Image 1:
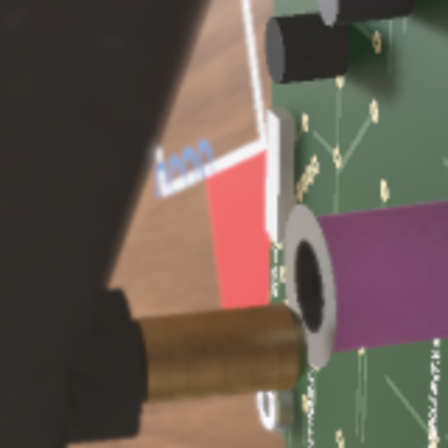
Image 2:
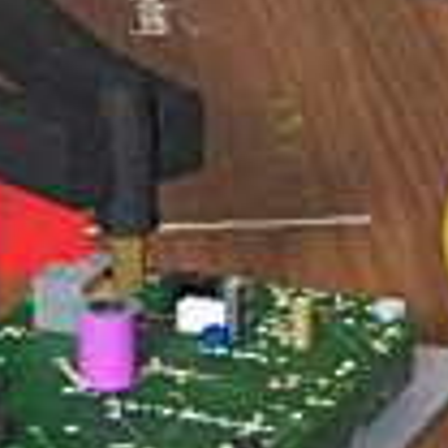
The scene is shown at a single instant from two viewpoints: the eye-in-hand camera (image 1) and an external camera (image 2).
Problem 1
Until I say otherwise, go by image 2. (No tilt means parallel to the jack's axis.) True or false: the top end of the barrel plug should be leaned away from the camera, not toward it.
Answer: True

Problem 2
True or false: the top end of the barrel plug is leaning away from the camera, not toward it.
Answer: False

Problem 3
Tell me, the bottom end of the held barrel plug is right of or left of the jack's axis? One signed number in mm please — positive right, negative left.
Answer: 3.5

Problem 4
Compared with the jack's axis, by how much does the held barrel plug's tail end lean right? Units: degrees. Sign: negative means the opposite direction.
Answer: -1

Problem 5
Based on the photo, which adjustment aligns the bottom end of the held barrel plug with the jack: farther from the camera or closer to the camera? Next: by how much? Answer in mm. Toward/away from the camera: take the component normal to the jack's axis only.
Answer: Closer, 1.5 mm

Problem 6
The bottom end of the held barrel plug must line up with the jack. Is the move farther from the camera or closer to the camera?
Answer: Closer
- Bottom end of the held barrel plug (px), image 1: (299, 344)
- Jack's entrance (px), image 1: (309, 286)
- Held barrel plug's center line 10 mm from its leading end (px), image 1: (142, 361)
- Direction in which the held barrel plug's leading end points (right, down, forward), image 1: [0.99, -0.11, 0.06]
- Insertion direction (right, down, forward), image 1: [0.99, -0.13, 0.10]
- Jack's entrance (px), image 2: (107, 306)
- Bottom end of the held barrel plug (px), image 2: (129, 293)
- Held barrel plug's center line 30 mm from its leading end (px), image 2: (123, 107)
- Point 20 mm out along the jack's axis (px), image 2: (105, 182)
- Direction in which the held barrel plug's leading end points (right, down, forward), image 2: [0.06, 0.86, 0.50]
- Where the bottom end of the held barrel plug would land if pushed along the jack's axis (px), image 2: (130, 302)
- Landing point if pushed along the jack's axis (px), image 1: (322, 341)
